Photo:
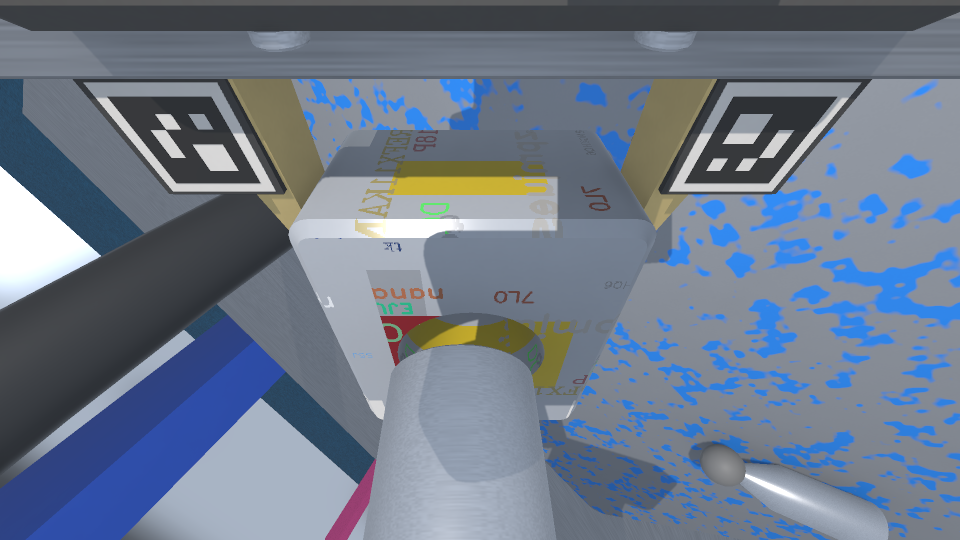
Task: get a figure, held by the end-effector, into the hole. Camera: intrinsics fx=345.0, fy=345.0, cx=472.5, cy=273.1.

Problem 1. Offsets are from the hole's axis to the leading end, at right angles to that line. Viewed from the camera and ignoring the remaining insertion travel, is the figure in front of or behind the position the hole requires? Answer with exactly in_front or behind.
in_front
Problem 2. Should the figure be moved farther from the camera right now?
Yes
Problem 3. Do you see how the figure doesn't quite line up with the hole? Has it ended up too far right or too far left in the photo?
It's ended up too far left.
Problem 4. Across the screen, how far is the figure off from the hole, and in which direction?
2 mm to the left
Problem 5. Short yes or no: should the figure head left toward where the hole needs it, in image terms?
No
